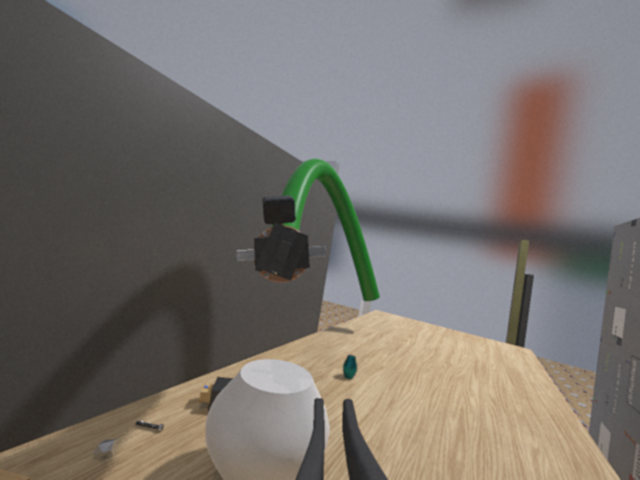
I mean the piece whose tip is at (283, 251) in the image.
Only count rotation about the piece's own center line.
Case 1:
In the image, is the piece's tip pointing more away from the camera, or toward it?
toward
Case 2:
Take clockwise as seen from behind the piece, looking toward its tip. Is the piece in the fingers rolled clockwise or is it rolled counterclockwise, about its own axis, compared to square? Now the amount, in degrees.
counterclockwise, 24 degrees
